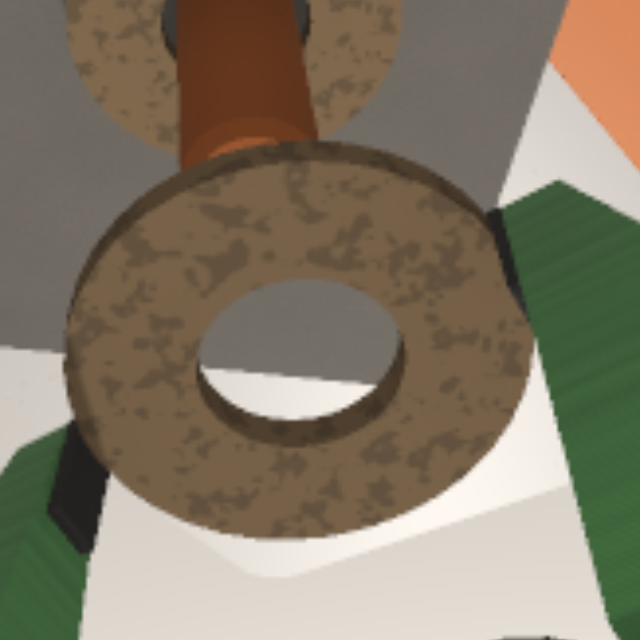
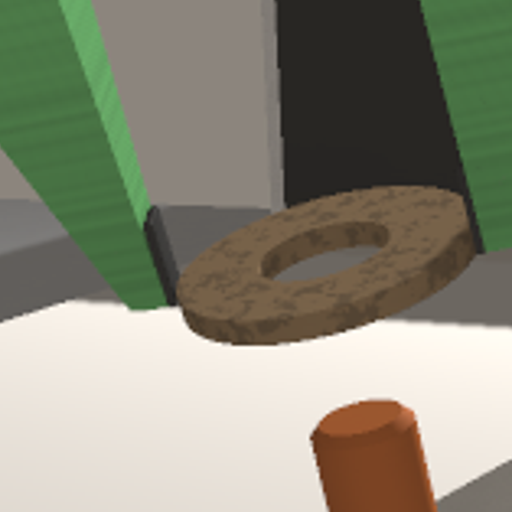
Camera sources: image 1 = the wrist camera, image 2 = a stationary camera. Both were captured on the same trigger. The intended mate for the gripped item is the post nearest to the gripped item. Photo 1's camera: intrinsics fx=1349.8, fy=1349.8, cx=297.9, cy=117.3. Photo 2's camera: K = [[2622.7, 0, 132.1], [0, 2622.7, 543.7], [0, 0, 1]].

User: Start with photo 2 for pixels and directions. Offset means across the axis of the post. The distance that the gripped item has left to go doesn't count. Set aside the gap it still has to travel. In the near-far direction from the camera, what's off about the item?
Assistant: It's too far from the camera.

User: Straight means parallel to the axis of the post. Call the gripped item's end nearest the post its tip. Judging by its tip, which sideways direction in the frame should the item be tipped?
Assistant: Left

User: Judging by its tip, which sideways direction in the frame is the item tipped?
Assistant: Right

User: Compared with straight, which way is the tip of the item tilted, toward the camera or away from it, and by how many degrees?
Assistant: Away from the camera, 3°

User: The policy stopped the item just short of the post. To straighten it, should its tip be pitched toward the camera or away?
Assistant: Its tip should be pitched toward the camera.
